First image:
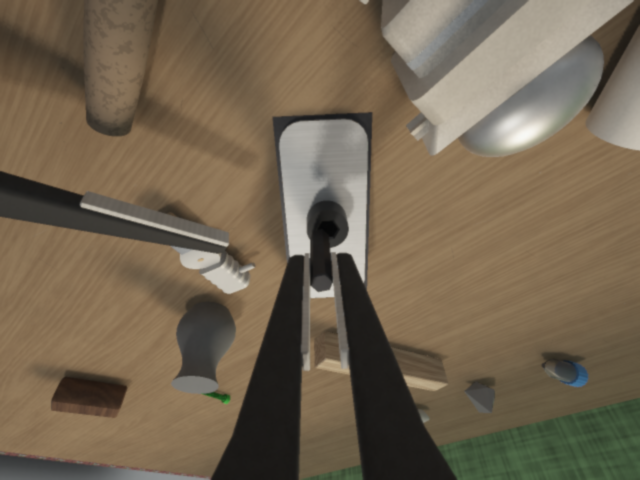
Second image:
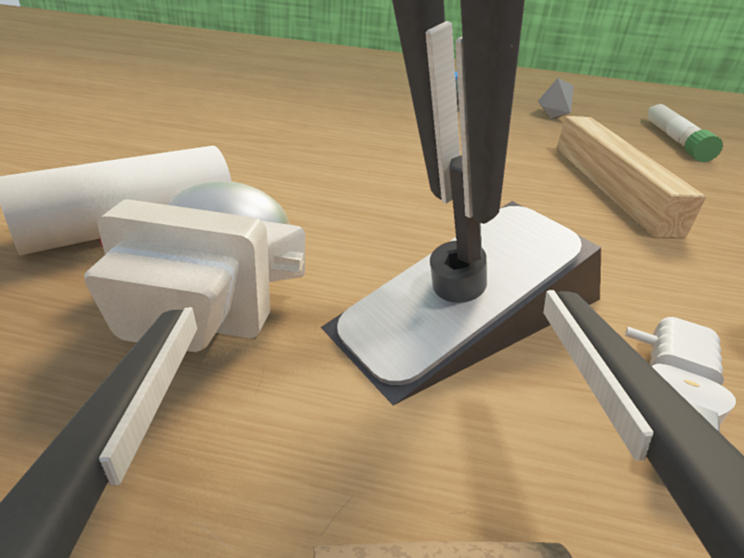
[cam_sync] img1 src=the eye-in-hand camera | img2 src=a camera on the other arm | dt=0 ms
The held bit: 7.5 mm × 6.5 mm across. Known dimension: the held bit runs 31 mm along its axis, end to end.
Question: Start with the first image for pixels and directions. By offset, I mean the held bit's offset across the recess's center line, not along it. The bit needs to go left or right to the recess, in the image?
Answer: Right

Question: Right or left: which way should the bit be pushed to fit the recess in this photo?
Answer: It should be pushed to the right.

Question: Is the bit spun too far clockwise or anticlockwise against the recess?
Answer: anticlockwise

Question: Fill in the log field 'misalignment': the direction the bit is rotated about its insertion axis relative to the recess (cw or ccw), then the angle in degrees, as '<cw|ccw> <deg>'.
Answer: ccw 11

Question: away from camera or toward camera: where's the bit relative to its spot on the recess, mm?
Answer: away from camera, 2 mm
